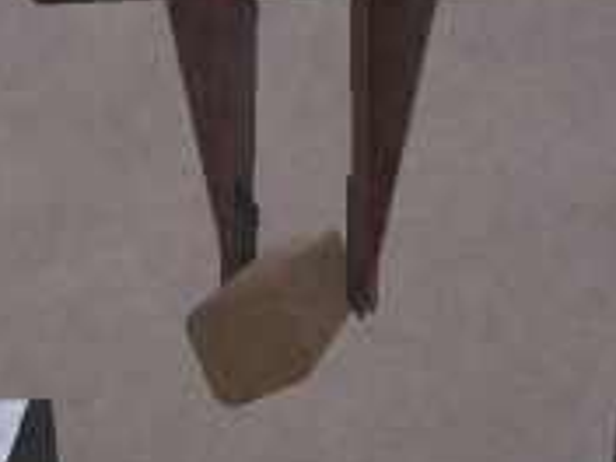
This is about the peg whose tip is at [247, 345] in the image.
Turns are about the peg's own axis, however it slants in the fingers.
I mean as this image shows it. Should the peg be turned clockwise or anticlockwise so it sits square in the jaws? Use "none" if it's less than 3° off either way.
Clockwise

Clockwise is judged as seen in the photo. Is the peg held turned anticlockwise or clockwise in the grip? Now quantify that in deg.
Anticlockwise, 20°

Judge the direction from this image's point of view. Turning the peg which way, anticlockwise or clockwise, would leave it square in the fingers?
Clockwise

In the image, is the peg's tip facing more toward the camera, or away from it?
Toward

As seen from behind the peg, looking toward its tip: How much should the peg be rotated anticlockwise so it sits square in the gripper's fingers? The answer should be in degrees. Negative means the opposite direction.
20
